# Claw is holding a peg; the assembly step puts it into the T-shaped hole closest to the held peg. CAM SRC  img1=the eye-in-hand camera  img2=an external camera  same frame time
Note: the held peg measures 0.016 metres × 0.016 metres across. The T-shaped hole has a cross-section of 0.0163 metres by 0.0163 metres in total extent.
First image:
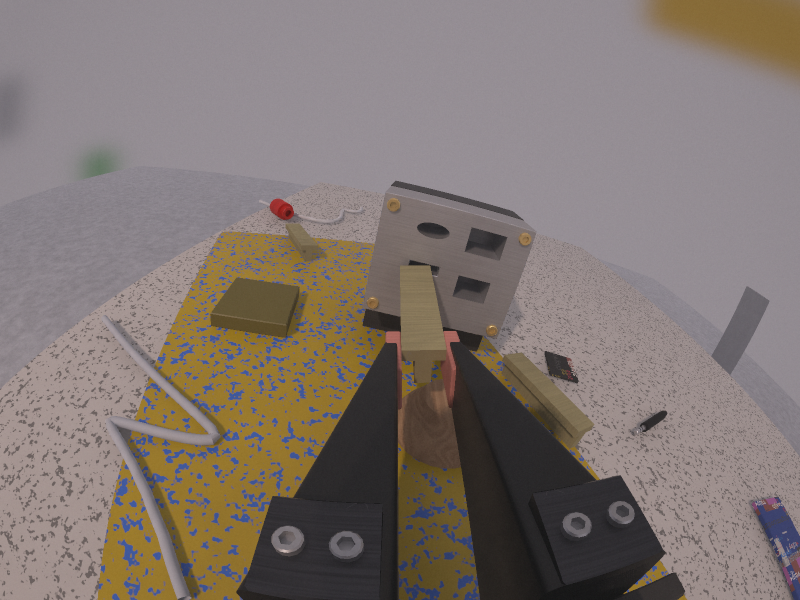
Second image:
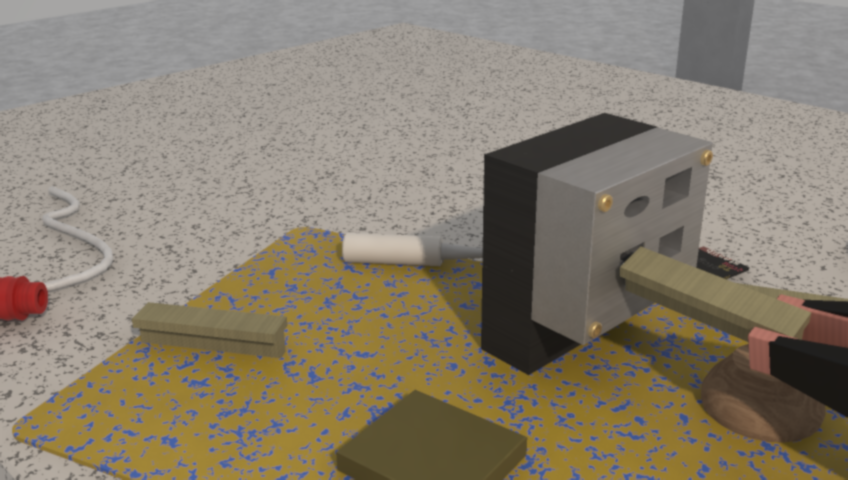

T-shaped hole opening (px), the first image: (421, 277)
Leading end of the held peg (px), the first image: (414, 278)
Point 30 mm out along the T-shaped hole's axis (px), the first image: (419, 301)
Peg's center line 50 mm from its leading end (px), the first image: (420, 333)
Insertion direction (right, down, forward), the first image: [0.08, -0.43, 0.90]
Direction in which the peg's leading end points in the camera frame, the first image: [-0.01, -0.51, 0.86]
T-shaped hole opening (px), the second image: (631, 265)
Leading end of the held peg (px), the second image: (629, 271)
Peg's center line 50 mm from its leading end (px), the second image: (745, 318)
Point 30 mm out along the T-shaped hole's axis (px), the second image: (694, 291)
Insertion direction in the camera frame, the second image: [-0.67, -0.31, 0.67]
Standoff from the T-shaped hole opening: 1.8 mm
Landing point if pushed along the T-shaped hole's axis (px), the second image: (626, 270)
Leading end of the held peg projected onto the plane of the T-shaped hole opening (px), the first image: (414, 277)
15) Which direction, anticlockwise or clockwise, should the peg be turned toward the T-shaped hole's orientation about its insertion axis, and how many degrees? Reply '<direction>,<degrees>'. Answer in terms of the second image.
clockwise,12
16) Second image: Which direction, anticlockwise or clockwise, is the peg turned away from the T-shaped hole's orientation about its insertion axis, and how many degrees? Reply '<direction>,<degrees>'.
anticlockwise,12
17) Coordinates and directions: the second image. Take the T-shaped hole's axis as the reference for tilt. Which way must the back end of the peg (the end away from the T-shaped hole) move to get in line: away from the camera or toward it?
Toward it
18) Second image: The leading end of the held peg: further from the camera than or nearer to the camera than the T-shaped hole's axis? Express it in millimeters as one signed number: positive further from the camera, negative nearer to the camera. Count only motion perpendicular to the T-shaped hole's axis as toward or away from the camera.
-2.5
